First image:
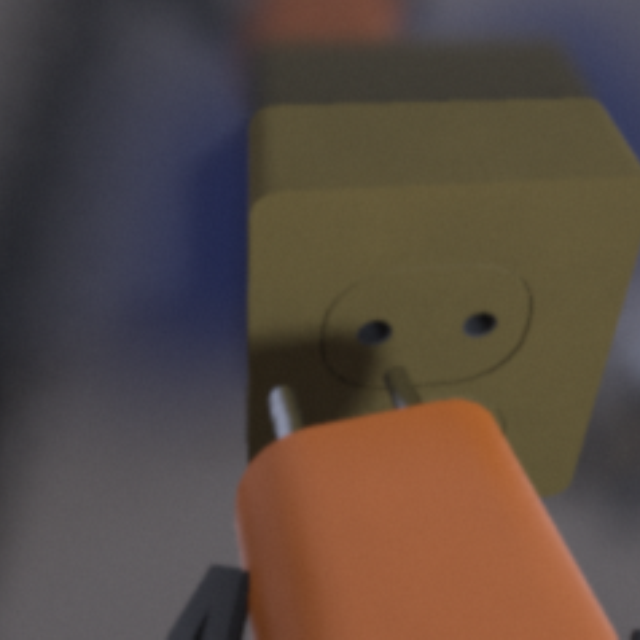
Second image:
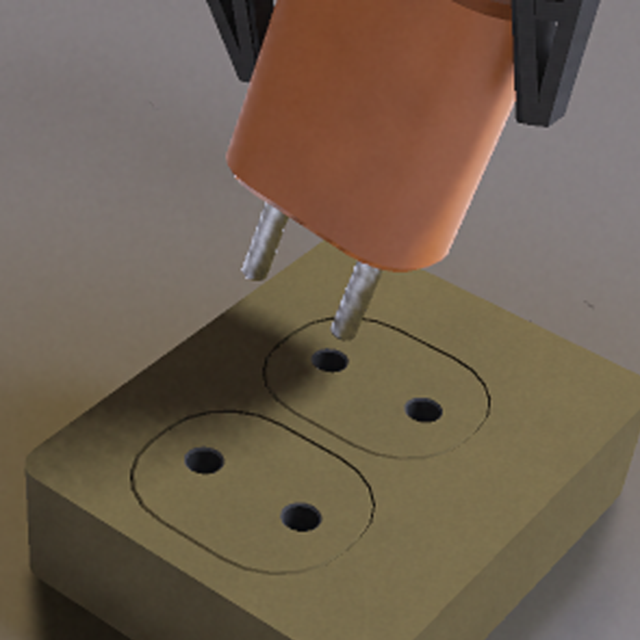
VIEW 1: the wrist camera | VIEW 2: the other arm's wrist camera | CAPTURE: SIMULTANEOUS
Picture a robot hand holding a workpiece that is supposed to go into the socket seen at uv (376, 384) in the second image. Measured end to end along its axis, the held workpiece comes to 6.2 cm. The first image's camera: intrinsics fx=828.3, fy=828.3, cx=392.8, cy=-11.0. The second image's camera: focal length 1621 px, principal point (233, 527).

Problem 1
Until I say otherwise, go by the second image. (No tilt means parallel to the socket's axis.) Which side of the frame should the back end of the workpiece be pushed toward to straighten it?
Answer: Left

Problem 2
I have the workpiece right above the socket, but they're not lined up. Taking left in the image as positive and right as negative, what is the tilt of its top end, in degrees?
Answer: -13°

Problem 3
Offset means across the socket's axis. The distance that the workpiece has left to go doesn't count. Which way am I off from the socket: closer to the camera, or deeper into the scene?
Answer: Deeper into the scene.

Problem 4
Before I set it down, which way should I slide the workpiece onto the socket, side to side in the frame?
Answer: Right

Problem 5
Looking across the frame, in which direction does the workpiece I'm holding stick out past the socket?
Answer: To the left.

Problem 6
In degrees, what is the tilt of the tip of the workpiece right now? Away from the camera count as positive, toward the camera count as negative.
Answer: -7°

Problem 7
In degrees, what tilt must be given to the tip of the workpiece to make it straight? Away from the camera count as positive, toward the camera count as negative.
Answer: +7°
